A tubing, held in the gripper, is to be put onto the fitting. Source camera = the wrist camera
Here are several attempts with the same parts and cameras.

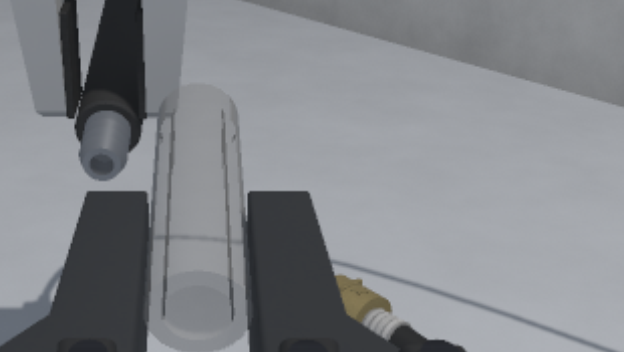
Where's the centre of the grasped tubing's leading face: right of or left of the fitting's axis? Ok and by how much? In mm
17 mm right

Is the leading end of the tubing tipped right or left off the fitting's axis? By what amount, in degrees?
1° left

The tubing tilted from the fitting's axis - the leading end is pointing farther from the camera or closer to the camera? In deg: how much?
0°
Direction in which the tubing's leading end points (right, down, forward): [0.00, -0.58, 0.81]

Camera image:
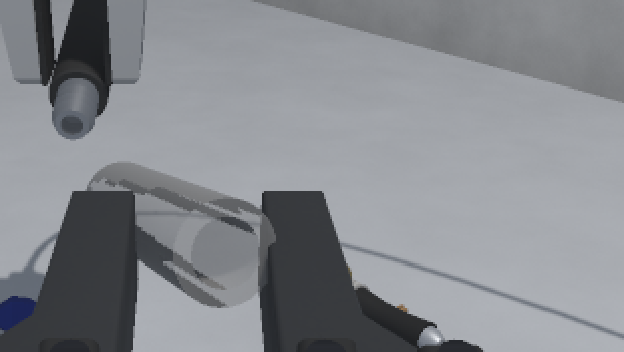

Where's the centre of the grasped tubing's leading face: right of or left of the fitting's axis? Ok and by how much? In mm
13 mm right

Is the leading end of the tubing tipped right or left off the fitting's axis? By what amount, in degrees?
14° left

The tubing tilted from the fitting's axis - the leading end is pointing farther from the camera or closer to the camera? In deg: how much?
30° farther
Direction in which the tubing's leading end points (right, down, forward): [-0.33, -0.15, 0.93]

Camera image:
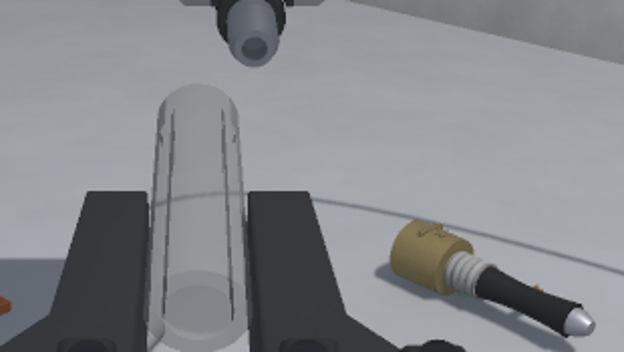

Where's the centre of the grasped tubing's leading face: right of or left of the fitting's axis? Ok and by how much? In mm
11 mm left

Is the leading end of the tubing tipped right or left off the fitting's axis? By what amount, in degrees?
0°

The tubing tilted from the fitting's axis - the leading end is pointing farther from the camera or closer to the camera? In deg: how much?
0°
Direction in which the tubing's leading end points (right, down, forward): [0.00, -0.58, 0.82]

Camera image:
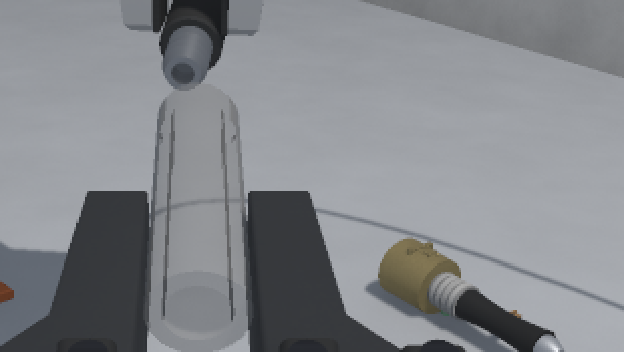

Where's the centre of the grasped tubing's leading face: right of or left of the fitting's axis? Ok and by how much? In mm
5 mm right

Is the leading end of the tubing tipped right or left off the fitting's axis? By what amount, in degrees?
6° left
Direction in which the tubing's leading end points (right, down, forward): [0.00, -0.58, 0.81]

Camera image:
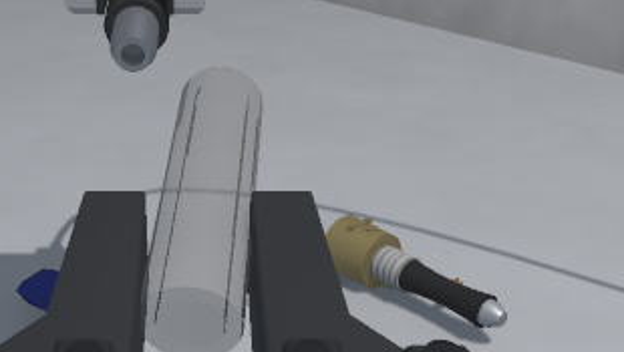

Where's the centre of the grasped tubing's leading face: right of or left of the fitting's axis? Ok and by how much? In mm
17 mm right

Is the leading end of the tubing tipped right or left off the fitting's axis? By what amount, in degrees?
5° right

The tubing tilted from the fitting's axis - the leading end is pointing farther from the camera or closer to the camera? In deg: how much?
7° closer
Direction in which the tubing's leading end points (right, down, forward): [0.10, -0.66, 0.74]

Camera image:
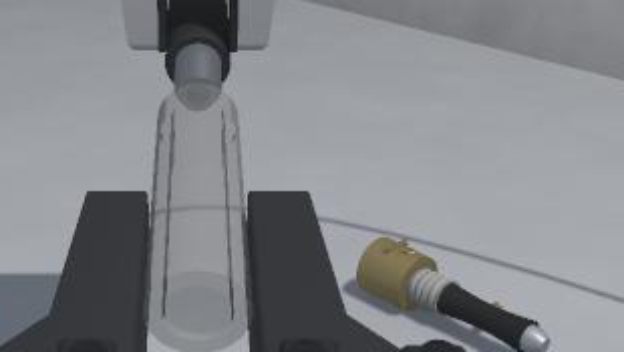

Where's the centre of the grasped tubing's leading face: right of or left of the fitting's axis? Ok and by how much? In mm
0 mm

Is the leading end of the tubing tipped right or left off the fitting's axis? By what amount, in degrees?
0°

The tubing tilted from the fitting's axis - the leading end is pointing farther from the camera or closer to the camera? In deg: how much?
0°
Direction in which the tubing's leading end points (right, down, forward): [0.00, -0.58, 0.81]

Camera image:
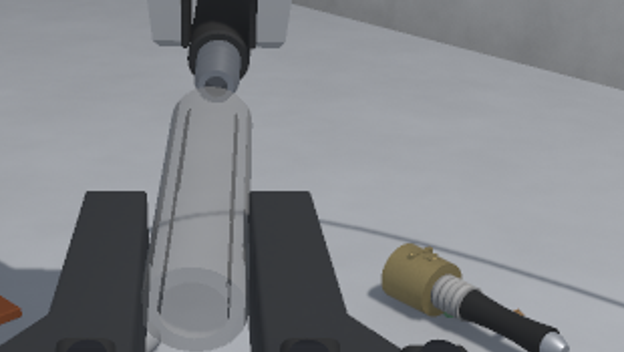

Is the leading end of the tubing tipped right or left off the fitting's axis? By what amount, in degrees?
0°

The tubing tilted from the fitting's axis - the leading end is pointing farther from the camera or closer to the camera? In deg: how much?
0°
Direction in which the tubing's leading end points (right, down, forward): [0.06, -0.56, 0.82]

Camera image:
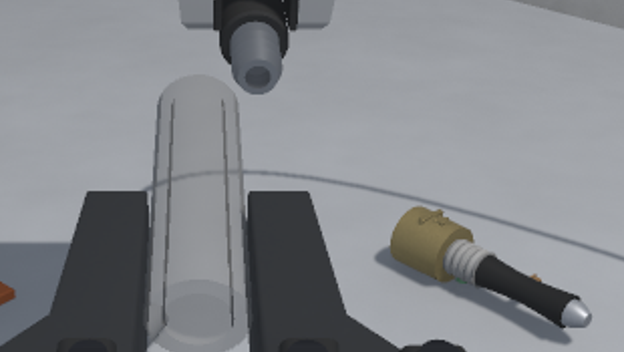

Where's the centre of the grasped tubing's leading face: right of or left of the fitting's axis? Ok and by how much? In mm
11 mm left

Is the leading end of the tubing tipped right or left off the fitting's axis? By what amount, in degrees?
0°

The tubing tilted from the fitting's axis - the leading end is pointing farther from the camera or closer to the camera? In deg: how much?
0°
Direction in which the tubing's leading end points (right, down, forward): [0.00, -0.63, 0.78]
